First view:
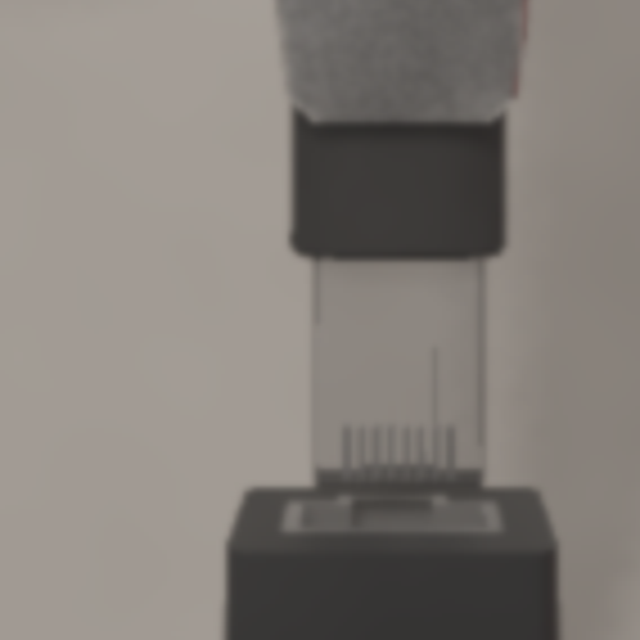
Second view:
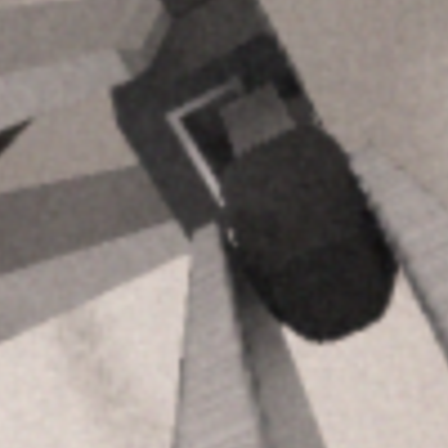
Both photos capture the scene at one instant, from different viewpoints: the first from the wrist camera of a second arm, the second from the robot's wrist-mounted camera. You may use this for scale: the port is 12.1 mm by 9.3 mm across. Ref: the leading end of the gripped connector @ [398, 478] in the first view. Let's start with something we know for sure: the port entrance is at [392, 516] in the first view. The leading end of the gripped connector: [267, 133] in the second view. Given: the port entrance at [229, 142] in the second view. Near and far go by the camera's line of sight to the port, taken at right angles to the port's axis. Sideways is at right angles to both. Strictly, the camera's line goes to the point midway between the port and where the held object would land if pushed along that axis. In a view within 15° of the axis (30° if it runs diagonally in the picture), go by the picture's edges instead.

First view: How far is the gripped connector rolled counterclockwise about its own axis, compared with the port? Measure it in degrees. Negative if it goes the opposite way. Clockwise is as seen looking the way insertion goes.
0
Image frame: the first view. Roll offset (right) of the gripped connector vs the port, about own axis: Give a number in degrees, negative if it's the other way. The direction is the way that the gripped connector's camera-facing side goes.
0
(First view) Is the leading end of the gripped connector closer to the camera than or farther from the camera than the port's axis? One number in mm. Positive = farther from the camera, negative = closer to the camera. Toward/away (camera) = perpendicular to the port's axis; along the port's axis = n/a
+4.4
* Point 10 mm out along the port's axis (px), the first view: [392, 360]
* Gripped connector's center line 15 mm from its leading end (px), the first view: [398, 252]
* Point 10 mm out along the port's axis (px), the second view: [242, 181]
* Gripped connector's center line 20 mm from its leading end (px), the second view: [300, 215]
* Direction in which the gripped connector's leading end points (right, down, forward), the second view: [0.03, -0.53, 0.84]
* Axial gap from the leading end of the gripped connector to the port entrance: 1.6 mm
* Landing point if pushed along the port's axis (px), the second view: [264, 127]
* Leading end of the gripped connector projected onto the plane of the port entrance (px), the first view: [398, 502]
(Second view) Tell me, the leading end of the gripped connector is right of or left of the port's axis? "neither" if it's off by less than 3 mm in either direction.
Right
